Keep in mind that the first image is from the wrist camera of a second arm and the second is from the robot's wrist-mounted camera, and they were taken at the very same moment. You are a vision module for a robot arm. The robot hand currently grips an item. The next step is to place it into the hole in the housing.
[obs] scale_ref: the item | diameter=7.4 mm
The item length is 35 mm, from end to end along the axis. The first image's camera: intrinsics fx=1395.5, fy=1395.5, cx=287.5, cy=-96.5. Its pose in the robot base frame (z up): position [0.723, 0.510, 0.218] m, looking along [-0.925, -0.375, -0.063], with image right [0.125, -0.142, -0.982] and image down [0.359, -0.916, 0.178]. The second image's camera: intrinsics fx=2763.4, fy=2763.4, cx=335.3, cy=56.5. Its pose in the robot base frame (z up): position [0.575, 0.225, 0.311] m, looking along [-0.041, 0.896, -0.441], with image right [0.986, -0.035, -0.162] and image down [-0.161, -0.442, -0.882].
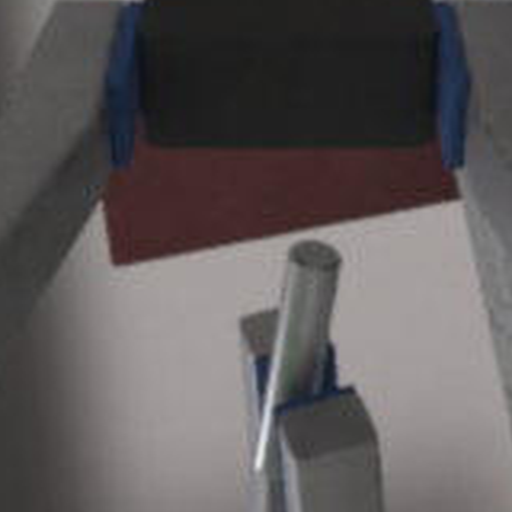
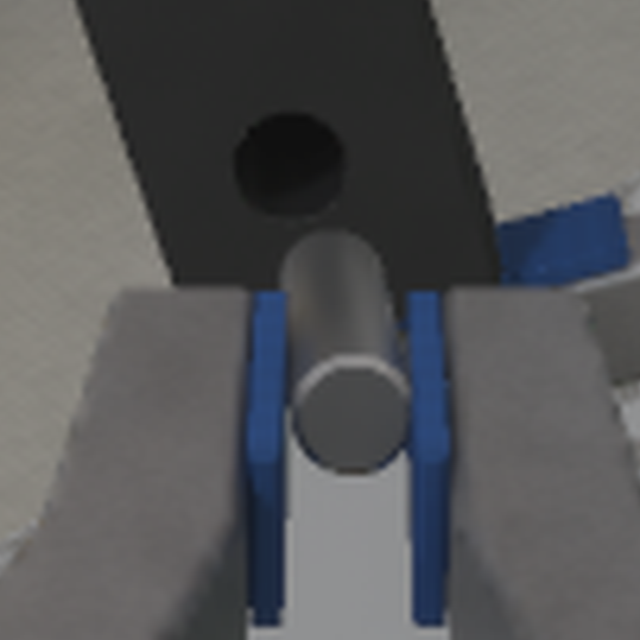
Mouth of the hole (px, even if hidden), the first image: (308, 98)
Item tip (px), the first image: (315, 252)
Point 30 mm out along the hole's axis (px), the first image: (307, 287)
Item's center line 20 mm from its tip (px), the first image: (294, 376)
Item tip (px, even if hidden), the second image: (331, 279)
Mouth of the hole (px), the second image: (290, 168)
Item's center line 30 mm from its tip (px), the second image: (350, 395)
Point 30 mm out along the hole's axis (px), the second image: (288, 321)
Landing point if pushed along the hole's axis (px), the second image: (328, 170)
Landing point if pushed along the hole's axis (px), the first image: (317, 109)

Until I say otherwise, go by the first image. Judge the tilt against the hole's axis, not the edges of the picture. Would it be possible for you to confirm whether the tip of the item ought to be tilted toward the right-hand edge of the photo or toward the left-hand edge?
It ought to be tilted toward the left-hand edge.

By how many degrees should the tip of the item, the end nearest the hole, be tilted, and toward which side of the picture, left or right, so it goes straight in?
8° to the left

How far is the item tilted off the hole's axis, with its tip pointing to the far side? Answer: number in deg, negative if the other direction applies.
+4

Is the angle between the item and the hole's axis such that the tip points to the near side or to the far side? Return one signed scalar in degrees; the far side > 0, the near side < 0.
+4

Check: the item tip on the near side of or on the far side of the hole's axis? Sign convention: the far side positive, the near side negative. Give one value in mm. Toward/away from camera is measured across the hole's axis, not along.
-2.8

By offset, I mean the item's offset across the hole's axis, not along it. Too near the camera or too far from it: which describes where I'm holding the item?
Too near the camera.
